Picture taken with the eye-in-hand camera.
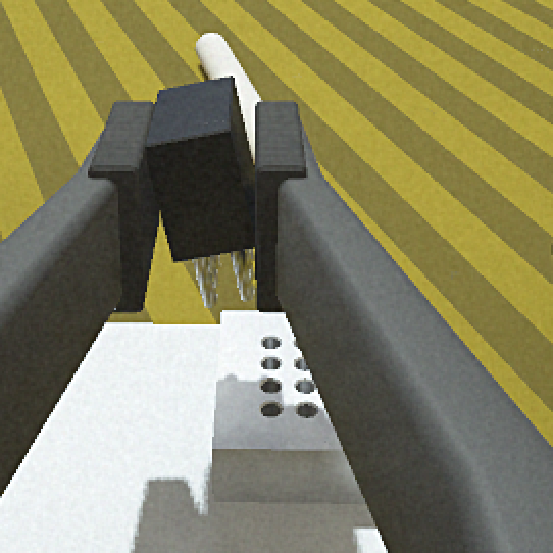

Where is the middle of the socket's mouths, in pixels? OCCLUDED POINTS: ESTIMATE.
(288, 374)
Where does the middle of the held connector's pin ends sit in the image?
(231, 272)
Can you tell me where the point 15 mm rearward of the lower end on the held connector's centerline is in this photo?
(208, 177)
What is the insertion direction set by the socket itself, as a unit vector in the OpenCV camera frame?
[0.00, 0.92, 0.39]
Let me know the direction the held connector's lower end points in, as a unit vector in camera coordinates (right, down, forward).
[0.21, 0.93, 0.31]
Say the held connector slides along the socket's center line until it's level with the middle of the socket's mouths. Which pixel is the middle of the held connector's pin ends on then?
(232, 376)
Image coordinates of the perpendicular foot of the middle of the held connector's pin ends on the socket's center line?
(289, 270)
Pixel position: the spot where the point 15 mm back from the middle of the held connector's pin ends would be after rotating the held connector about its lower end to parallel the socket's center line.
(230, 179)
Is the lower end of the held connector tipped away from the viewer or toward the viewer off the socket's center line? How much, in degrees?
4.3 degrees toward
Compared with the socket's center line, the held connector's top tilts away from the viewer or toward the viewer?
away
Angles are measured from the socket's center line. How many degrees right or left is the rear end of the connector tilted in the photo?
11.9° left.
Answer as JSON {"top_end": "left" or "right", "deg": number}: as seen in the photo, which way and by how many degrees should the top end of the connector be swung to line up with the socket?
{"top_end": "right", "deg": 11.9}
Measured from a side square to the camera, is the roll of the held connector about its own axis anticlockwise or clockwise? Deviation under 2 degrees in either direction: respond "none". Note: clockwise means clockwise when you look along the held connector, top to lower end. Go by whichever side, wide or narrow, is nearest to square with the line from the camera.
clockwise
